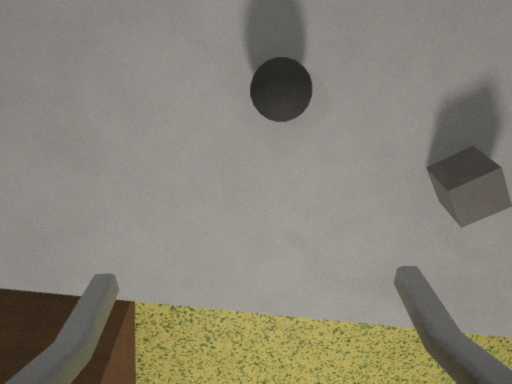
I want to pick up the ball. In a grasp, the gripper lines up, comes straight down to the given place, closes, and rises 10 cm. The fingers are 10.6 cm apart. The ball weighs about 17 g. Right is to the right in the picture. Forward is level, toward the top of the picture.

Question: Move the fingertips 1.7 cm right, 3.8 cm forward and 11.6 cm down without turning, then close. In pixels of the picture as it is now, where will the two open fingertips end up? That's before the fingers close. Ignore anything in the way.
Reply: (193, 97) and (368, 93)

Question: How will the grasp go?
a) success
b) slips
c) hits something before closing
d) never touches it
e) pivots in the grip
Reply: a
